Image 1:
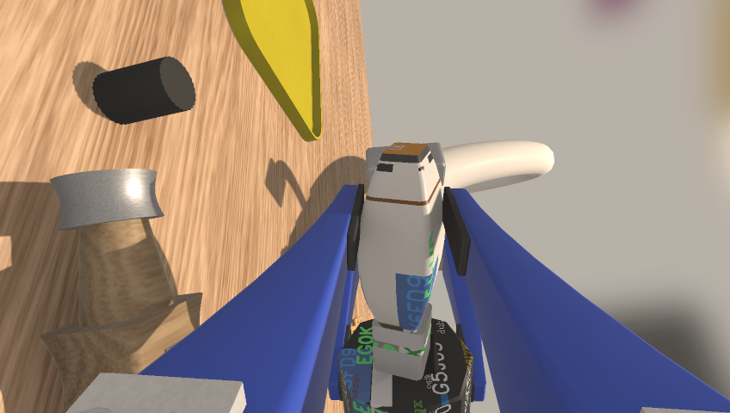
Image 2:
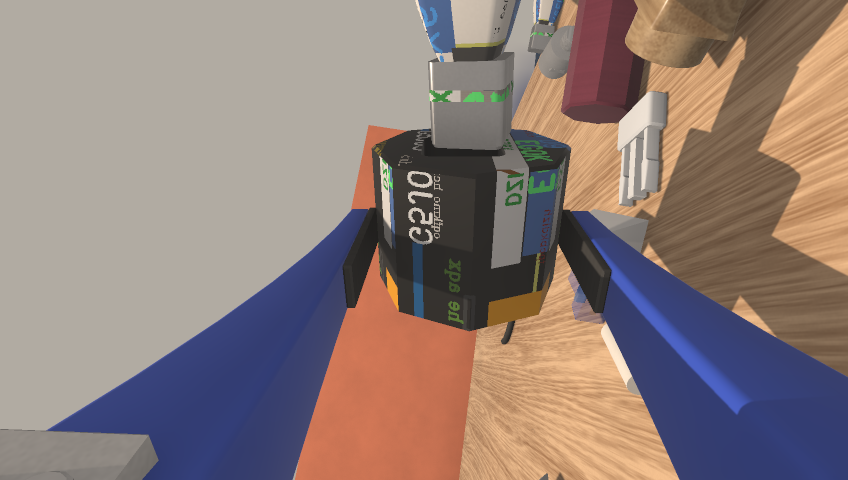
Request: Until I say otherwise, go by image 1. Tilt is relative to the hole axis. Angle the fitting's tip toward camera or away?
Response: away

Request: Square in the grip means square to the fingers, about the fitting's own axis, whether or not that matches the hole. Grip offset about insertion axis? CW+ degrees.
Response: +16°

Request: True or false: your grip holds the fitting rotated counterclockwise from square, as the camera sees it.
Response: False

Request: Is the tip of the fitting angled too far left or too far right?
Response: Too far left

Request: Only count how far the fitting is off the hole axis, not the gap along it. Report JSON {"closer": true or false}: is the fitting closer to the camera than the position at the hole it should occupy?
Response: {"closer": true}

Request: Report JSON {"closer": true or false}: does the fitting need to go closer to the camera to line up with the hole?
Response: {"closer": false}

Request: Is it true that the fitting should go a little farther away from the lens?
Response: Yes

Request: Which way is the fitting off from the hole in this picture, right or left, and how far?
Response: Left, 3.2 mm

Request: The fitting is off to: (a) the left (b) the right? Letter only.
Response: a

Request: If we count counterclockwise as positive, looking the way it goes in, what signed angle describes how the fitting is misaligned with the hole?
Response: -15°
